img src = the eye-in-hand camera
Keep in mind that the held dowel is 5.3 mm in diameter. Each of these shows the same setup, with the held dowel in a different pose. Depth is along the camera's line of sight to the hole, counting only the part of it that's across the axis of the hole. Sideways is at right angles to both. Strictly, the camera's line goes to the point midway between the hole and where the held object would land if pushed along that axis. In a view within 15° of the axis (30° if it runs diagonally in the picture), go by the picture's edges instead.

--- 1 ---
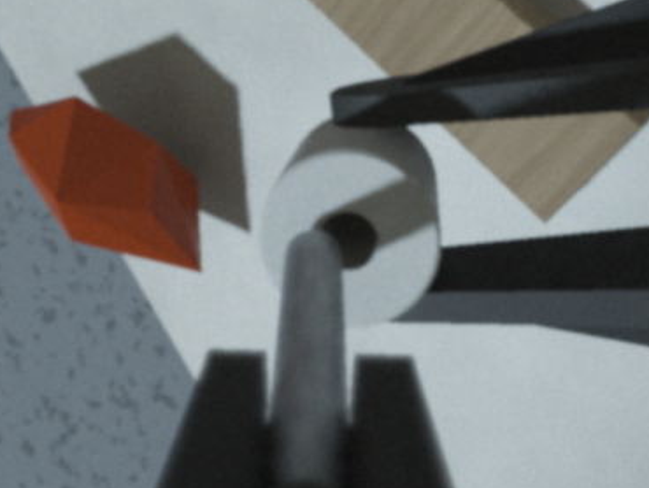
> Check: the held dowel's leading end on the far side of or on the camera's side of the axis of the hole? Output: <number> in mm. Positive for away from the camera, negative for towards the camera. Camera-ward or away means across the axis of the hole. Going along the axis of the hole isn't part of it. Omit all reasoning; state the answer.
1.8

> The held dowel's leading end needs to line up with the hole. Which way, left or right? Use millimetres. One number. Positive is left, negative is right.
-2.6
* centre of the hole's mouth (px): [347, 241]
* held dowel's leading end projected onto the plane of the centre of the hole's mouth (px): [315, 251]

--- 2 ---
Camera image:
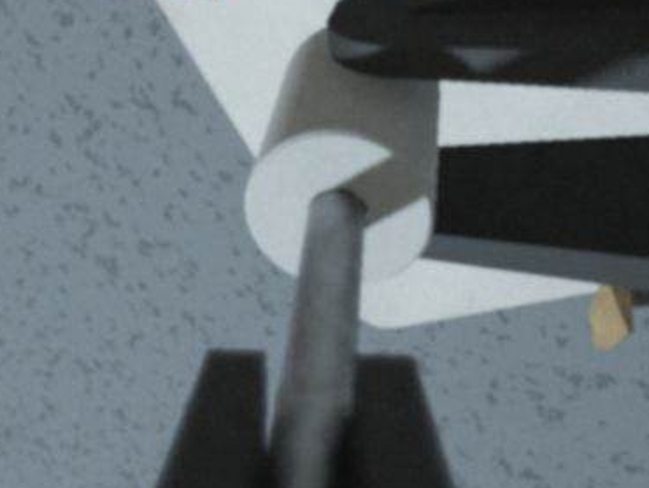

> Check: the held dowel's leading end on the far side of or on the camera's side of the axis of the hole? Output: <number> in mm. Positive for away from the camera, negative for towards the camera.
0.0

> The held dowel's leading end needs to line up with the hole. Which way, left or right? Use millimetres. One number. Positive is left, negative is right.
-0.1
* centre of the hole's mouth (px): [338, 214]
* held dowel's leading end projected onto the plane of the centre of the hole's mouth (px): [336, 214]

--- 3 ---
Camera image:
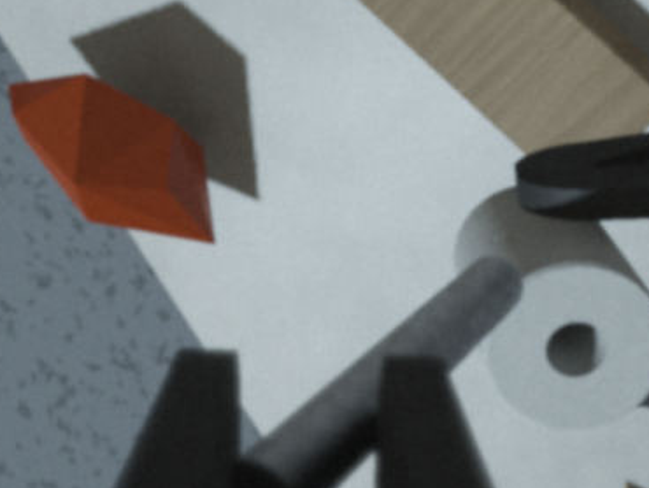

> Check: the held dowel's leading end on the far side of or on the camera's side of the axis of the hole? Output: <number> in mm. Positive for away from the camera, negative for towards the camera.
-10.7

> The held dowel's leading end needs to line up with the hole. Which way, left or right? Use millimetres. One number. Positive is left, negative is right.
-4.4
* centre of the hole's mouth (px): [576, 349]
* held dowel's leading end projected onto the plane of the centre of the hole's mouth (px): [488, 270]

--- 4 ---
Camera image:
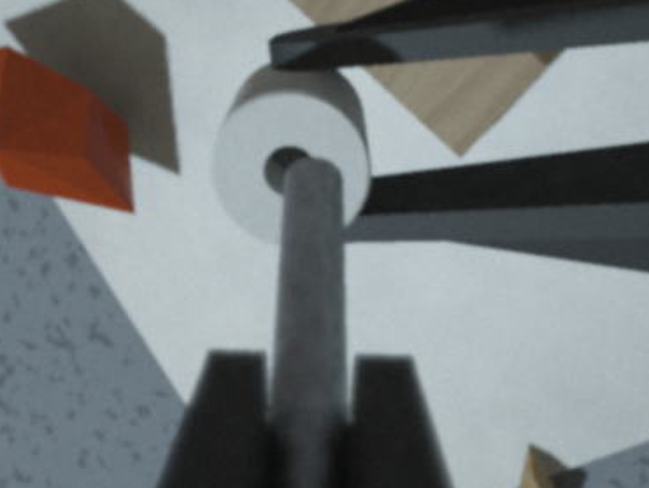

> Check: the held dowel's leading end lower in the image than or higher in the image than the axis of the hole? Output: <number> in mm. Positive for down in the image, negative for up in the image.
-3.7

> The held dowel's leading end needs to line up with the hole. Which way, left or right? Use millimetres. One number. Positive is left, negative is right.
2.8
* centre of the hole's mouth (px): [289, 171]
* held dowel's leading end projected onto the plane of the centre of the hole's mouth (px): [316, 137]
